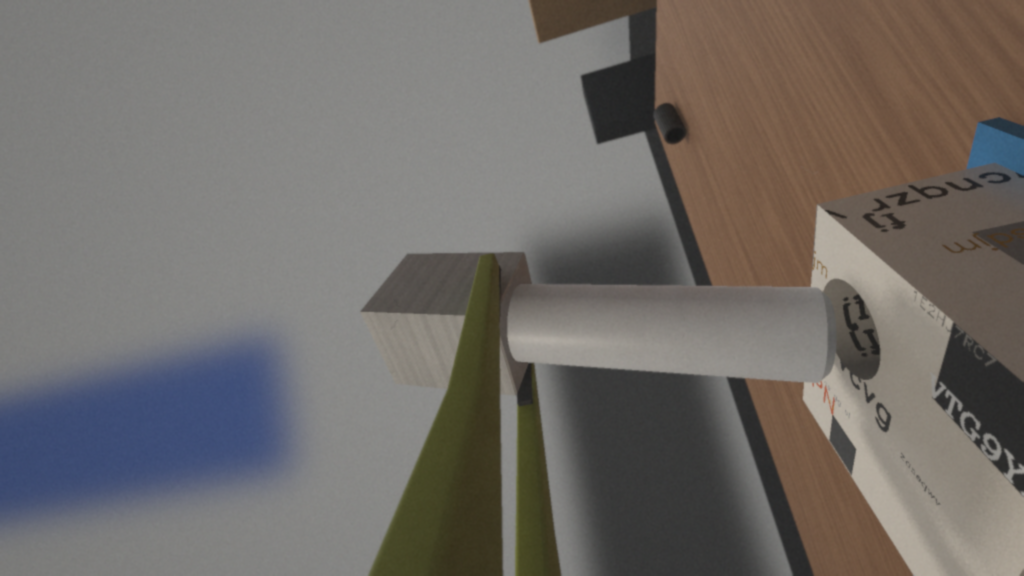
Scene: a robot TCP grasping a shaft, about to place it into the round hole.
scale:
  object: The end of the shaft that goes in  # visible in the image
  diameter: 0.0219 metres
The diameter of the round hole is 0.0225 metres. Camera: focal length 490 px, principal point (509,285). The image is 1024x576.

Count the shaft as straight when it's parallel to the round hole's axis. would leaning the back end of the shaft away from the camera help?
no

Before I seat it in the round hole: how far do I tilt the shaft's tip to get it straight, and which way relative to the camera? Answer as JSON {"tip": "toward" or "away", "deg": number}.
{"tip": "away", "deg": 9}

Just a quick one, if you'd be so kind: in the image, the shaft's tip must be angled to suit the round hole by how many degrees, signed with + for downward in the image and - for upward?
-15°

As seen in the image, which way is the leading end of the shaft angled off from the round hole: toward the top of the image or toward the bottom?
bottom

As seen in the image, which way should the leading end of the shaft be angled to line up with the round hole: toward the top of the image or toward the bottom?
top

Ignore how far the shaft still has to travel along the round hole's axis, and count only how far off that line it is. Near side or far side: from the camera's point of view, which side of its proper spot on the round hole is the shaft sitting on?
Far side
